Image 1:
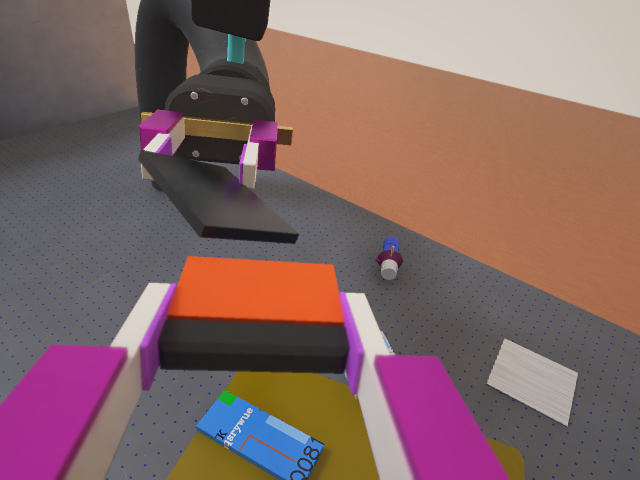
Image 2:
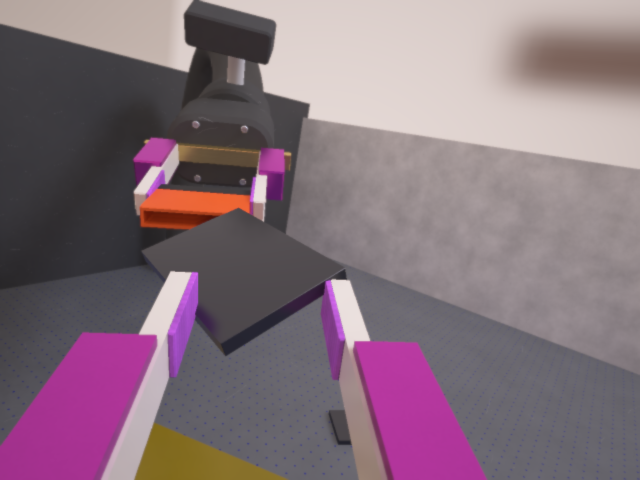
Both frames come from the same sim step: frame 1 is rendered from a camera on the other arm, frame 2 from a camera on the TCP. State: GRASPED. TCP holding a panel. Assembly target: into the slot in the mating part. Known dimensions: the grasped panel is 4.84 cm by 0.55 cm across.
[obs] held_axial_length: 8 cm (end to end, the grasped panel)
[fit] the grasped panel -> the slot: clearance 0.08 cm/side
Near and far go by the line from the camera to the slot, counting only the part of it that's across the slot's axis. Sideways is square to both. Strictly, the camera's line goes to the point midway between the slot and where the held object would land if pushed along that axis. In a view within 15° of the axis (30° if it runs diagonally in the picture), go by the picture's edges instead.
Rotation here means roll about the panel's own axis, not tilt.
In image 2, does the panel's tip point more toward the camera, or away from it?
away
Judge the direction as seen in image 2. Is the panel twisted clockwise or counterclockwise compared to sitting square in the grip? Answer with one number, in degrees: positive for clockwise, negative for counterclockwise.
-19
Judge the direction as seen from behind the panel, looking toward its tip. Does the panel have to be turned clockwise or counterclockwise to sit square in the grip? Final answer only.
clockwise
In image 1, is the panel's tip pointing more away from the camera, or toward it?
toward
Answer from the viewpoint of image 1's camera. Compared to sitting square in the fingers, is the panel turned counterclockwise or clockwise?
clockwise
